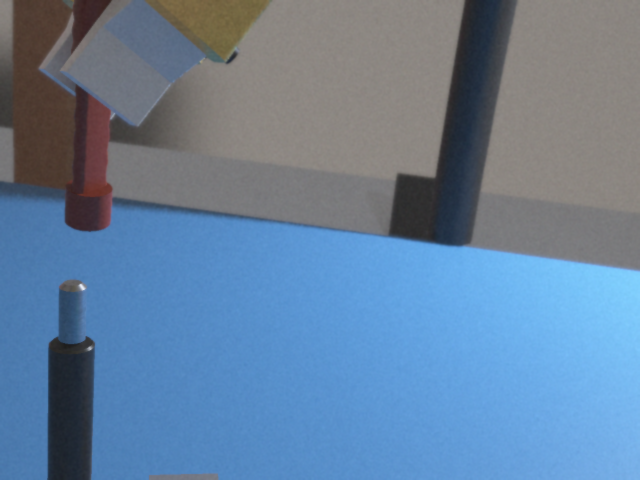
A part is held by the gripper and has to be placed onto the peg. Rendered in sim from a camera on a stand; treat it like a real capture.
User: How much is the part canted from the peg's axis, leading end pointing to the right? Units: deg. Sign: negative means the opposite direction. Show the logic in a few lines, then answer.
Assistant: Leading end at [87, 222]
50 mm back along its center line: [96, 31]
If it were straight, that would be at [91, 25]
The difference has a component of 4.7 px to the right
At about 4.37 px/mm, that's 4.7 / 4.37 = 1.1 mm
Its upper end leans asin(1.1 / 50) = 1° that way, so its leading end points to the left
Answer: -1
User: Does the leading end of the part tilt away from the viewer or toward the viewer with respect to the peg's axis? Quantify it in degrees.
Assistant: away, 10°
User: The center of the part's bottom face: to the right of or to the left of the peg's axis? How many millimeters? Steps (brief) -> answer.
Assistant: Leading end at [87, 222], peg at [72, 282]
Gap along the axis ≈ 16.2 mm
Pushed straight on, it lands at [86, 279]
Its miss has a component of 13.3 px to the right
Scale that way ≈ 3.94 px/mm
Offset = 13.3 / 3.94 = 3.4 mm
Answer: right, 3.4 mm
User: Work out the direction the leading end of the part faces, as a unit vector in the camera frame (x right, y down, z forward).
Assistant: [-0.17, 0.88, 0.44]
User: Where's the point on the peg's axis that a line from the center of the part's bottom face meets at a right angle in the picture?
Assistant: [73, 223]
